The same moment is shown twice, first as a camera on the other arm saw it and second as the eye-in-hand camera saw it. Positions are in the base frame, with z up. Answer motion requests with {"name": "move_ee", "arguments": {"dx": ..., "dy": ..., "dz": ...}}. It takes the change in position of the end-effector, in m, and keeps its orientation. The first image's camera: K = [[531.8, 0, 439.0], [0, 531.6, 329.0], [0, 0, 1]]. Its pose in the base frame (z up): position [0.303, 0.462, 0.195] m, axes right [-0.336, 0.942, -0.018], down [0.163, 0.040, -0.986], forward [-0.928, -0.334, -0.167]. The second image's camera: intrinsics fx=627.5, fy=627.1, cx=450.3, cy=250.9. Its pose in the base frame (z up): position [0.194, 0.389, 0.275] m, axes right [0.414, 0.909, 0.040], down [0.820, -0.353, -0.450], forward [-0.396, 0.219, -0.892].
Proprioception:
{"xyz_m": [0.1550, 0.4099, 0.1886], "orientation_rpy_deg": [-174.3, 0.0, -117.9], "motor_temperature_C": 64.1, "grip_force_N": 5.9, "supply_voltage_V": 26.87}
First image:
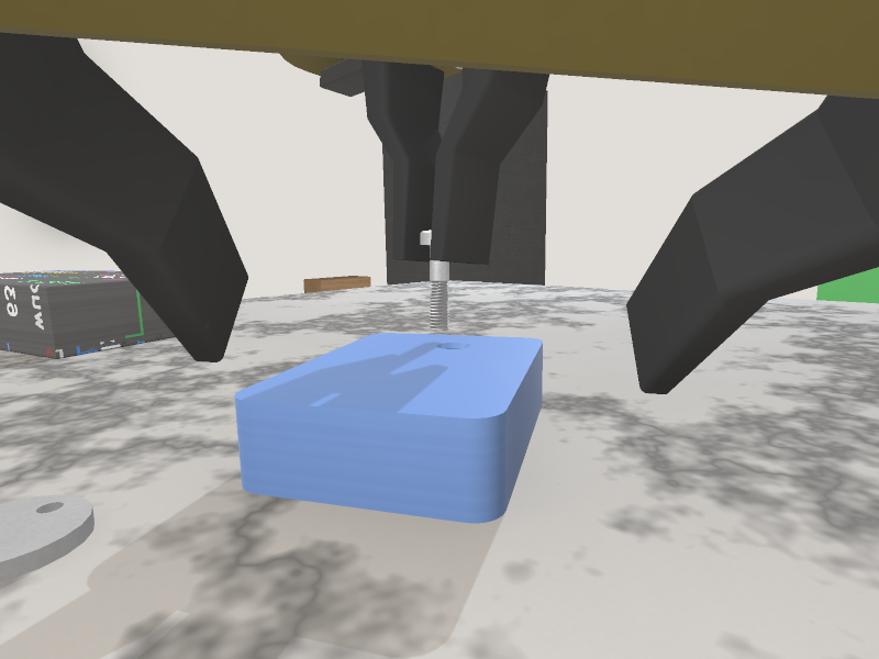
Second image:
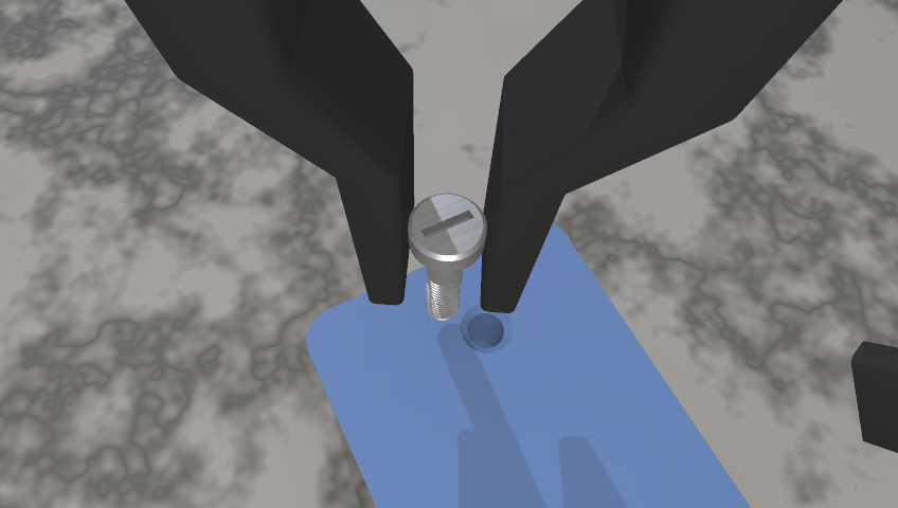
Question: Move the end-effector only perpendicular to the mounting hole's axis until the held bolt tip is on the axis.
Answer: {"name": "move_ee", "arguments": {"dx": 0.0060, "dy": 0.0064, "dz": 0.0000}}
